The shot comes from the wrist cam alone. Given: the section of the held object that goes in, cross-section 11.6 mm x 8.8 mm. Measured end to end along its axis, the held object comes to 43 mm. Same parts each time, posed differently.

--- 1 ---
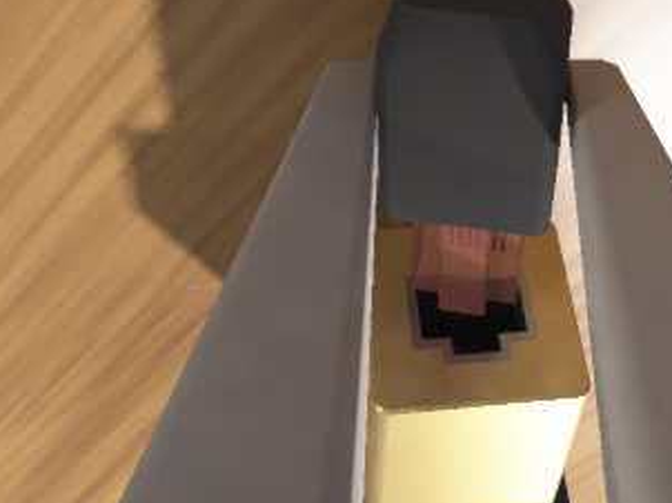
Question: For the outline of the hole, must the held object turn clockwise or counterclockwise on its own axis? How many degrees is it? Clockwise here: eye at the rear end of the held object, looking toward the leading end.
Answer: Counterclockwise, 17°

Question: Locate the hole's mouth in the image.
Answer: (470, 307)

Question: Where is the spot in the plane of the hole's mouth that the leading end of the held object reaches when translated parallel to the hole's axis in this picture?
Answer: (465, 288)

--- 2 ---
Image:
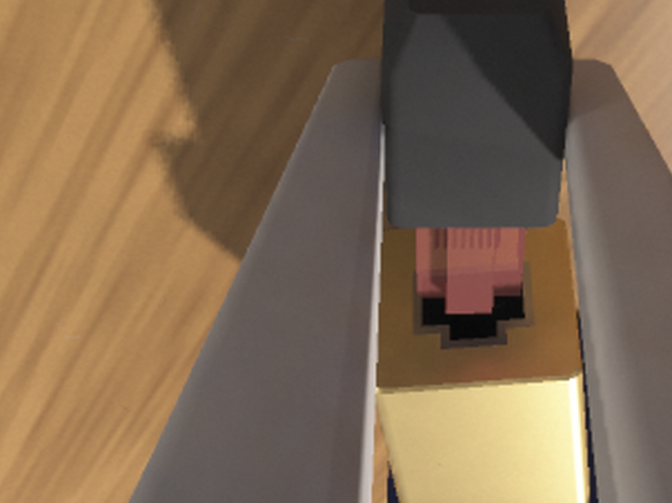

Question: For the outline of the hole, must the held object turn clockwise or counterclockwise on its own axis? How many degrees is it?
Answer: 0°

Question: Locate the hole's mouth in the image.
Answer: (472, 297)

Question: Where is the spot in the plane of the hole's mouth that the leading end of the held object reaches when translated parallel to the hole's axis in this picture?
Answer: (473, 311)

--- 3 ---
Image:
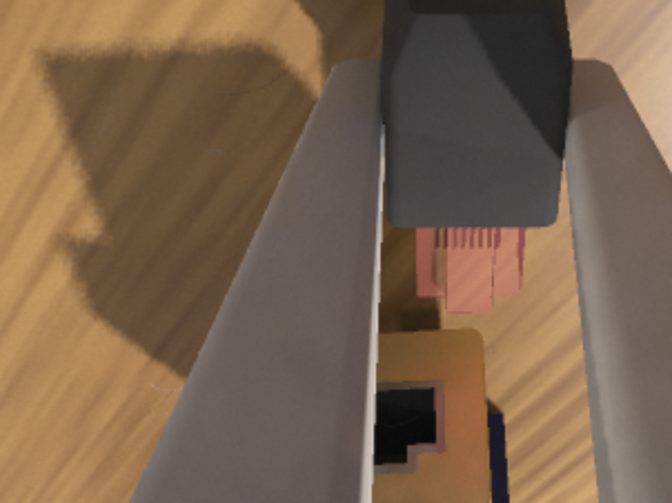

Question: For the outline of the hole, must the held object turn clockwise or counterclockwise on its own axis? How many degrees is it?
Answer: Counterclockwise, 1°

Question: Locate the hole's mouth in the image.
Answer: (383, 418)

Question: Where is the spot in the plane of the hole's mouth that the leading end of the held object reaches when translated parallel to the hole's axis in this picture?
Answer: (472, 347)

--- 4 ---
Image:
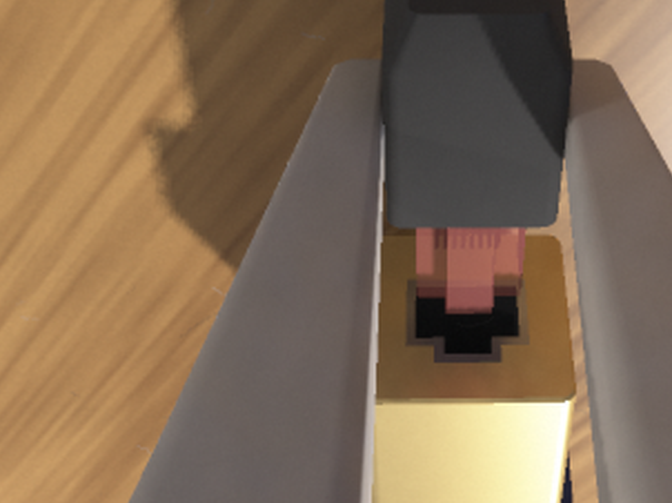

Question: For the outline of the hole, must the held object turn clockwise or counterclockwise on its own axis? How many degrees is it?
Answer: 0°

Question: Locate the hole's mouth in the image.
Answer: (466, 311)

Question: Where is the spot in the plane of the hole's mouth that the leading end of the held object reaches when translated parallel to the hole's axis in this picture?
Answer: (466, 311)

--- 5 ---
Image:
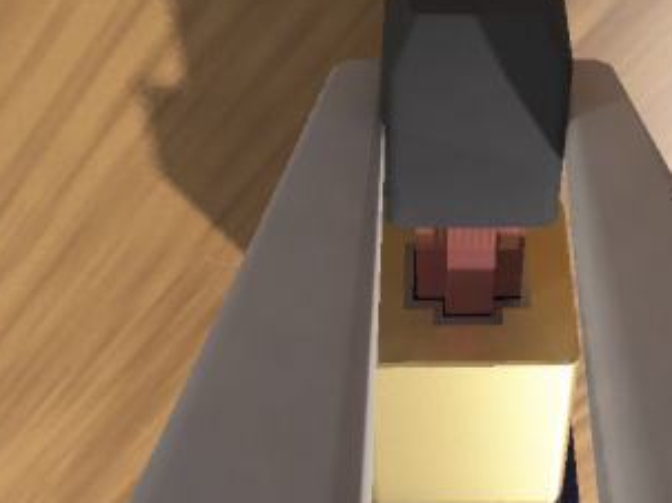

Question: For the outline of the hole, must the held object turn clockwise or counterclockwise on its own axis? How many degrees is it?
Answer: 0°

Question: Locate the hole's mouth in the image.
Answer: (466, 274)

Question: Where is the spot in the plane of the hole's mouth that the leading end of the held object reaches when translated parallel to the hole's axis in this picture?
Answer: (468, 274)
